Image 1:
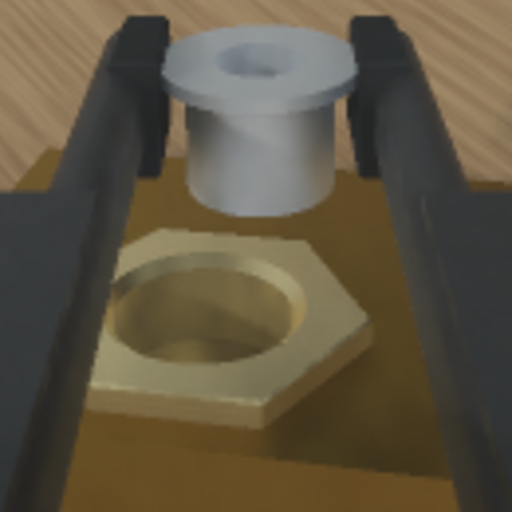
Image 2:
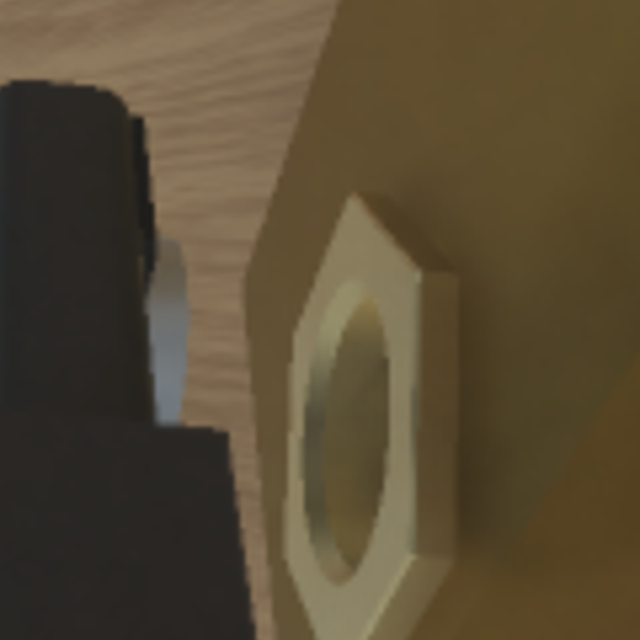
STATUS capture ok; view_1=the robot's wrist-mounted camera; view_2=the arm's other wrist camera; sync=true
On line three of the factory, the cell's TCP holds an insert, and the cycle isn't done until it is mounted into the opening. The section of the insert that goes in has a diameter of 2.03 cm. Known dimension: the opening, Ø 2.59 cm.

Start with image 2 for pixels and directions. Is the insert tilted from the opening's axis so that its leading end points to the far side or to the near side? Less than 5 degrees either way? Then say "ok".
ok

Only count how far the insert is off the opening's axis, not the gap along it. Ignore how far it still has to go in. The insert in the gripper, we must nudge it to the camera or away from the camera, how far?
Away from the camera, 5.3 mm.

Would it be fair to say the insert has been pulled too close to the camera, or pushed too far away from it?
pulled

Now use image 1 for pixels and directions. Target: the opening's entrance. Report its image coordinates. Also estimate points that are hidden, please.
(203, 303)

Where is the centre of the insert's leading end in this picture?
(261, 181)

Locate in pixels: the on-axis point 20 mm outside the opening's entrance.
(201, 174)

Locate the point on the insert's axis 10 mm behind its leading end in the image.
(260, 114)

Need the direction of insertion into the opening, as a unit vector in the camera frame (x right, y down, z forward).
[0.00, 0.97, 0.25]

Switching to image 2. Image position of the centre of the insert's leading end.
(166, 346)

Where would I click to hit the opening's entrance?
(342, 429)

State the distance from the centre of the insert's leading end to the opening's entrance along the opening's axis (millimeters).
18.9 mm

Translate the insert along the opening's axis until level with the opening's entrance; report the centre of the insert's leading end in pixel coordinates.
(362, 365)

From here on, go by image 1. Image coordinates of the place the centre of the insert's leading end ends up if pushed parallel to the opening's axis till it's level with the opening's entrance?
(260, 302)
